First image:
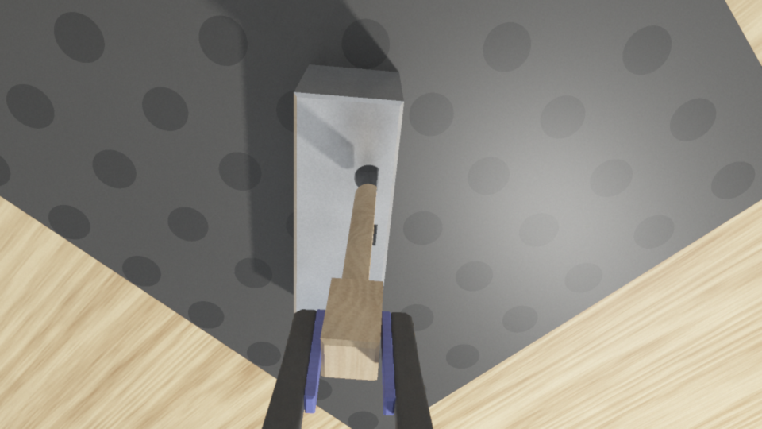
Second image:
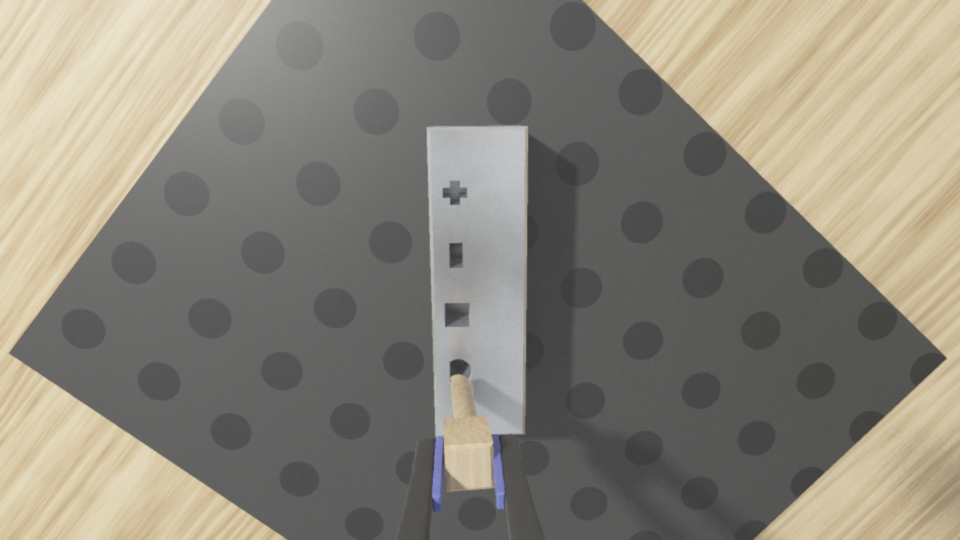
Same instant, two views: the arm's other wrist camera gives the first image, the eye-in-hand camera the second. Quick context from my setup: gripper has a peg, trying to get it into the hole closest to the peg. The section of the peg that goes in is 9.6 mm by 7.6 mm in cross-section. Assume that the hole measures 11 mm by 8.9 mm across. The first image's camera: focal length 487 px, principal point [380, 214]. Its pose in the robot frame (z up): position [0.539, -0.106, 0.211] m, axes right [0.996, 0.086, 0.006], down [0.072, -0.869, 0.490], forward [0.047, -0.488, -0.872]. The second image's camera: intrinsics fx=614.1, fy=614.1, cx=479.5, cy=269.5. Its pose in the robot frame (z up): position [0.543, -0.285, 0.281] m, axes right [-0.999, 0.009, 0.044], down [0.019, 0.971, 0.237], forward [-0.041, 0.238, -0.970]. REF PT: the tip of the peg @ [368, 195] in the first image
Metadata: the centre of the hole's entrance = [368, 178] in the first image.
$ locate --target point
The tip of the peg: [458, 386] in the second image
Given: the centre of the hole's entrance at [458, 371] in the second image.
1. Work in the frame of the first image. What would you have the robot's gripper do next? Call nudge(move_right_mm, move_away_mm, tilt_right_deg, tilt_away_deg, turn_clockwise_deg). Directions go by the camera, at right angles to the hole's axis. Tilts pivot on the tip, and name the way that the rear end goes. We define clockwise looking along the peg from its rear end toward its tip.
nudge(-0.2, 0.1, 2, -6, 1)
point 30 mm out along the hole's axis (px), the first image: [367, 218]
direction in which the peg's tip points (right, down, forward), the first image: [0.04, -0.58, 0.82]
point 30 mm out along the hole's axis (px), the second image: [459, 404]
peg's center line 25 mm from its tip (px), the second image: [461, 409]
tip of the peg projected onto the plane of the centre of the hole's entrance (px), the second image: [457, 372]
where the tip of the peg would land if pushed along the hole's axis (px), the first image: [369, 178]

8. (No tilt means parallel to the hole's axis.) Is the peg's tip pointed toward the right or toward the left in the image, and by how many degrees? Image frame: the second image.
Toward the left, 2°
